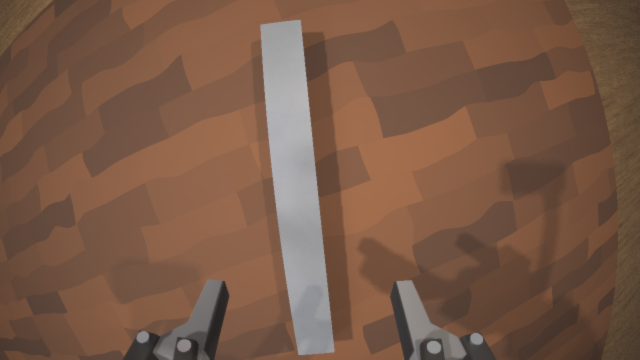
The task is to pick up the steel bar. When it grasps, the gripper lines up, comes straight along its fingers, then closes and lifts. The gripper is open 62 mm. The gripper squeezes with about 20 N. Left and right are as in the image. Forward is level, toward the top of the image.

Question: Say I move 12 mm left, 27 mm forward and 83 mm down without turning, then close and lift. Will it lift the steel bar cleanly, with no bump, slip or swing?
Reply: Yes
